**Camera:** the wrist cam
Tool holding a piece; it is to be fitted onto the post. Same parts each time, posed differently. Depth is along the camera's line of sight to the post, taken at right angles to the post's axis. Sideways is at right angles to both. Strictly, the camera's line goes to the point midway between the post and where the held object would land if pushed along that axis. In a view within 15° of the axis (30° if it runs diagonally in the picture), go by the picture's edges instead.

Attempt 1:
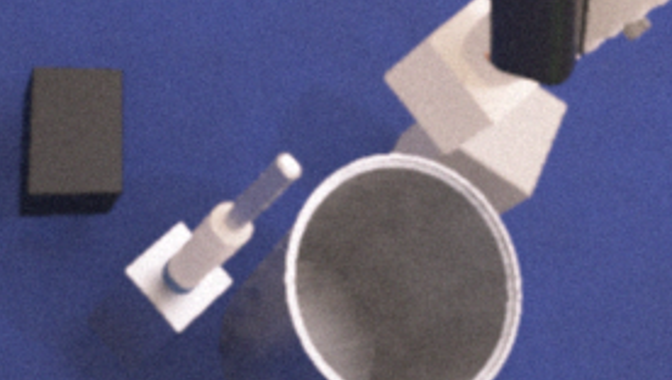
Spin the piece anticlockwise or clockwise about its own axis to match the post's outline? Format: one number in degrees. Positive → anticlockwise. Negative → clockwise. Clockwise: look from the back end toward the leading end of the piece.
2.6
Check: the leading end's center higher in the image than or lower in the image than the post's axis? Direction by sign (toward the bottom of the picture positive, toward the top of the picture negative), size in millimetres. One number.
8.9
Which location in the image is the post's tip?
(290, 164)

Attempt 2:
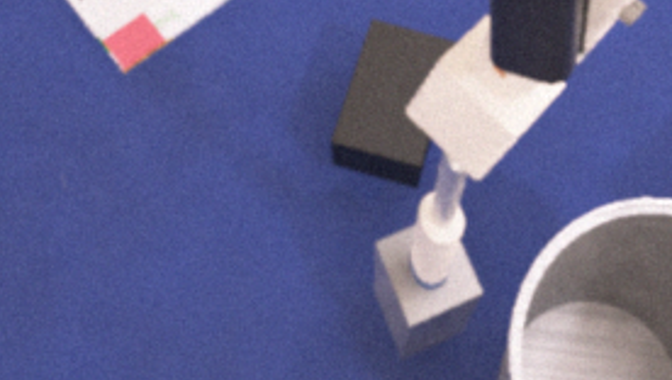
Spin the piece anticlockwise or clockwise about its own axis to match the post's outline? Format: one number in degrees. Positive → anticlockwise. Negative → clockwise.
-24.6
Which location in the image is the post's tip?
(457, 153)

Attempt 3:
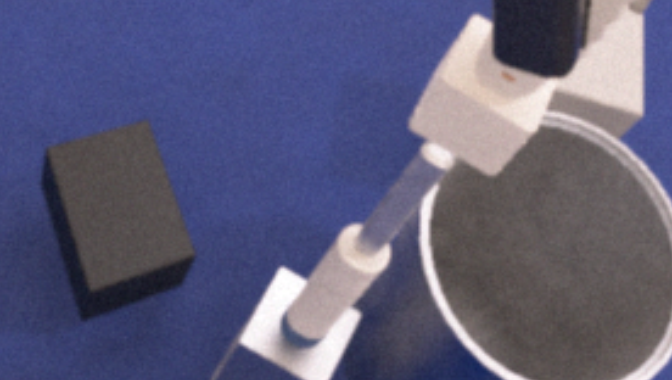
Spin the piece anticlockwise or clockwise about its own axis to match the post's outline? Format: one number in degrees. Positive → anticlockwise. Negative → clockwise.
0.0
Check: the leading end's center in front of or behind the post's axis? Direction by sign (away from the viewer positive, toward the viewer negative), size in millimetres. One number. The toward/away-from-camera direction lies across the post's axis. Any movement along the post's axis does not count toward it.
0.0
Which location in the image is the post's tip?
(440, 152)

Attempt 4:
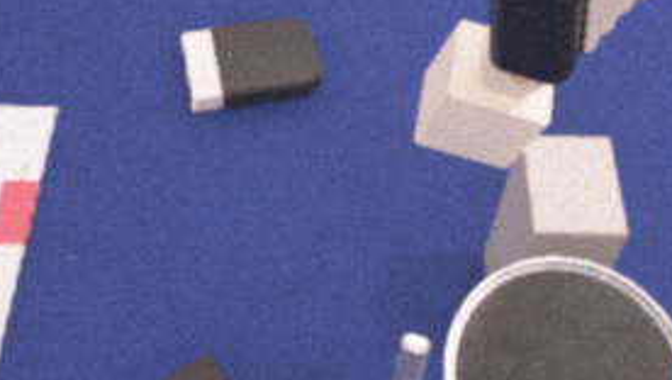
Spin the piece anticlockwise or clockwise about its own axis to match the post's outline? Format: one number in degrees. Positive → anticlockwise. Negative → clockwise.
-7.8
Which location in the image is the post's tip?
(416, 341)

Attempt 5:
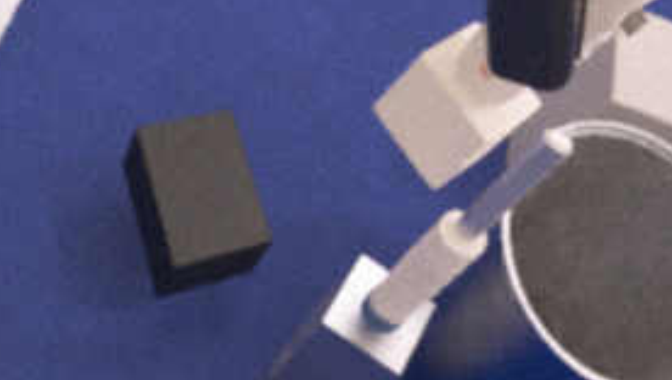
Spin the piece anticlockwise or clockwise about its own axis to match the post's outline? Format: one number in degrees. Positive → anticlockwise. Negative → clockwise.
20.5
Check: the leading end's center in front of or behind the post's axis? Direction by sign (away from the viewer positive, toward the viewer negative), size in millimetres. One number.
-25.1
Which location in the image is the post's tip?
(561, 139)

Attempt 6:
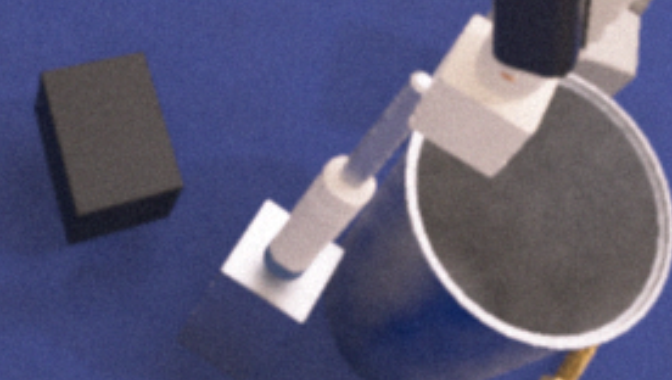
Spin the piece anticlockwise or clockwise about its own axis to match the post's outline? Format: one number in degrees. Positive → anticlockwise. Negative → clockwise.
-1.0
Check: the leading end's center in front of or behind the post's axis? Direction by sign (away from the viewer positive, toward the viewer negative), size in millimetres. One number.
-5.1
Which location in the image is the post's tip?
(428, 83)

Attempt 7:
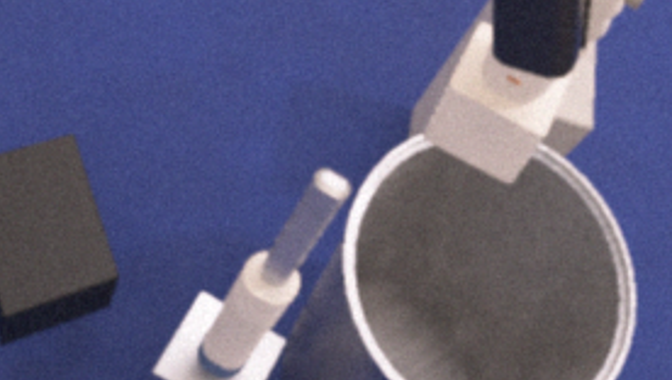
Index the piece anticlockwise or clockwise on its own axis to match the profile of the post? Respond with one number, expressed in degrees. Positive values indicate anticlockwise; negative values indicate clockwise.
0.0
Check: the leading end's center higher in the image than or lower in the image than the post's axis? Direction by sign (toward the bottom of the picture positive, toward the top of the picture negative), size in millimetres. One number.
-7.6
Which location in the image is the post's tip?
(334, 181)

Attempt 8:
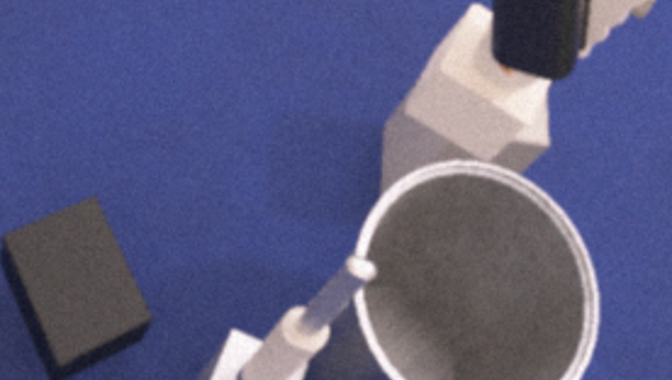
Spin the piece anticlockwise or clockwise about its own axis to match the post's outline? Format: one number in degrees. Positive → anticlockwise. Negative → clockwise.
7.0
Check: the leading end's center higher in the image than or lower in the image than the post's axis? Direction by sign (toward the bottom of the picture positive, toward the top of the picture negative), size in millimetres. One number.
-7.7
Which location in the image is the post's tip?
(363, 265)
